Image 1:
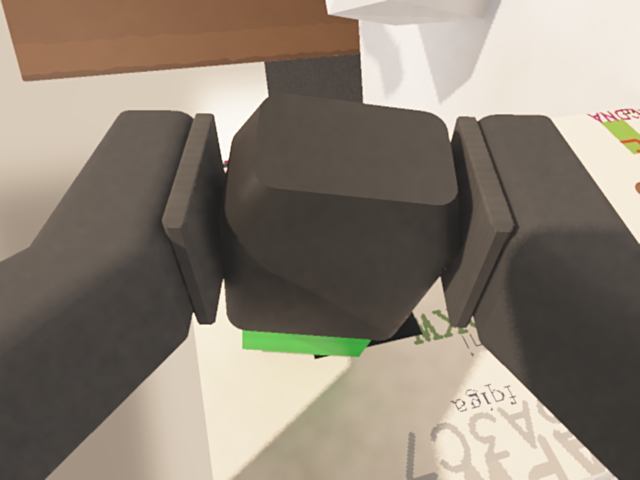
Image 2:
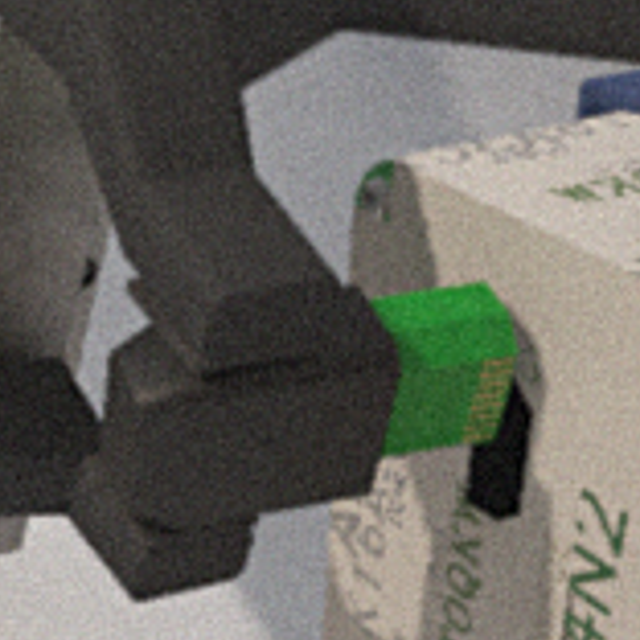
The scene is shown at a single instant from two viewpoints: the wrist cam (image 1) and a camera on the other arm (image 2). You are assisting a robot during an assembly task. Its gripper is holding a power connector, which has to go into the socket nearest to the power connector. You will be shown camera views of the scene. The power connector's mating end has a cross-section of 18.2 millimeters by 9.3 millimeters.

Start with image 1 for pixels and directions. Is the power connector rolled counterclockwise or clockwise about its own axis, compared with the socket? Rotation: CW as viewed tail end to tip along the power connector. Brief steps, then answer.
Across its tip, its midline runs from (245, 321) to (358, 329)
Matched to the socket, that would run from (246, 337) to (355, 314)
So it's rolled about 16° clockwise
So: Clockwise
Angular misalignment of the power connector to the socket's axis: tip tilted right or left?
Left
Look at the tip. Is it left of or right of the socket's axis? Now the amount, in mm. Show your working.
Tip at (302, 325), socket at (360, 320)
Gap along the axis ≈ 2.7 mm
Pushed straight in, it lands at (301, 333)
Its miss has a component of 55.5 px left
Scale that way ≈ 5.98 px/mm
Offset = 55.5 / 5.98 = 9.3 mm
So: Left, 9.3 mm
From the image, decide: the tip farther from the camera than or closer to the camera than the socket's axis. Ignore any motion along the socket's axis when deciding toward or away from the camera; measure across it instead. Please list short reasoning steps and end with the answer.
Image 1: tip at (302, 325), socket at (360, 320)
Image 2: tip at (488, 369), socket at (499, 446)
Let g be the gap along the axis, d the offset away from image 1's camera, and s the offset to the right in image 1
s ≈ -9.3 mm
In image 1 it looks -3.3 mm out along the axis: 0.52 g + 0.85 d + 0.09 s = -3.3
In image 2 it looks -1.1 mm out along the axis: 0.82 g - 0.29 d + 0.49 s = -1.1
Solving: g = 2.6 mm, d = -4.5 mm
So: Closer
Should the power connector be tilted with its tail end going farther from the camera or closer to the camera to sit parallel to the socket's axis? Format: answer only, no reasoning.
Farther
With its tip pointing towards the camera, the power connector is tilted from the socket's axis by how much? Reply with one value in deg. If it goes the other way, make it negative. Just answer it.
-8
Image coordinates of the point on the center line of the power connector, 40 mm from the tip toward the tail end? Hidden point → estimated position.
(350, 167)
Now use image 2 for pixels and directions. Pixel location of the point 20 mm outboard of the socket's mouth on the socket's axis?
(348, 485)
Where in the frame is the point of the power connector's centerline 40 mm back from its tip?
(143, 428)
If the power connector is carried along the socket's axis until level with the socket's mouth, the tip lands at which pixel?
(508, 364)
